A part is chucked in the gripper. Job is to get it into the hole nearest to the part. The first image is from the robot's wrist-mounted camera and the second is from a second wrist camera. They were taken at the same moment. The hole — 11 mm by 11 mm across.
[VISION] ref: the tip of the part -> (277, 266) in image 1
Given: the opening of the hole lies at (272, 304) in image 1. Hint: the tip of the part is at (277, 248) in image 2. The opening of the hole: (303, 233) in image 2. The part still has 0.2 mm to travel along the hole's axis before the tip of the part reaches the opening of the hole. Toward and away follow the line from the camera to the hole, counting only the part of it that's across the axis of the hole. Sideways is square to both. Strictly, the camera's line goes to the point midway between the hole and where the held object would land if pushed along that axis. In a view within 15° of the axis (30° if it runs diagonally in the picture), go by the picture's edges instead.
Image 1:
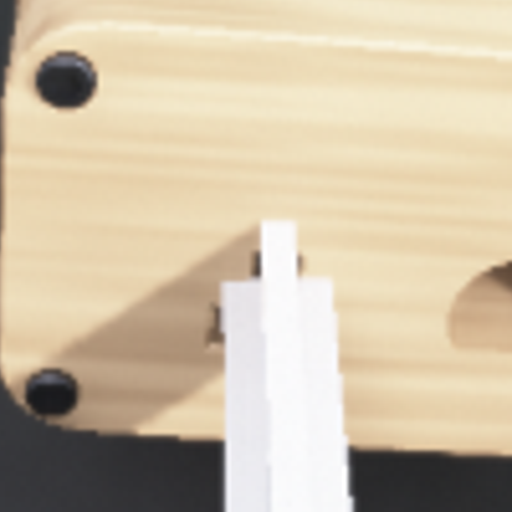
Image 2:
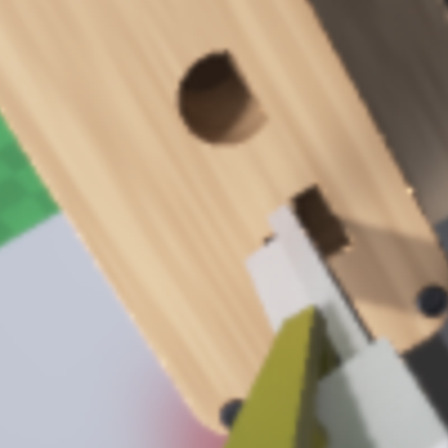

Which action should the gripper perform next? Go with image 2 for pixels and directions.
Roll the part 6° clockwise, as seen from its tail end. Move the part 0.45 cm right. Then push it straight in.
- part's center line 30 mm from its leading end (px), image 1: (288, 487)
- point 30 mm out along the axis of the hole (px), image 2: (345, 303)
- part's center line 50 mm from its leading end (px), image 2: (347, 385)
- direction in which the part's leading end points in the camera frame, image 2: [-0.18, -0.22, 0.96]
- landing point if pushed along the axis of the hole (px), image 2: (277, 248)
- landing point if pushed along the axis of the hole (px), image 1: (277, 265)
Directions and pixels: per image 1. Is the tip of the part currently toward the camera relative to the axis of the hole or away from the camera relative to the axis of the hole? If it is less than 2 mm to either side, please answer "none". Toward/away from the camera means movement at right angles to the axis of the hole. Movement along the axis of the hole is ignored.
toward
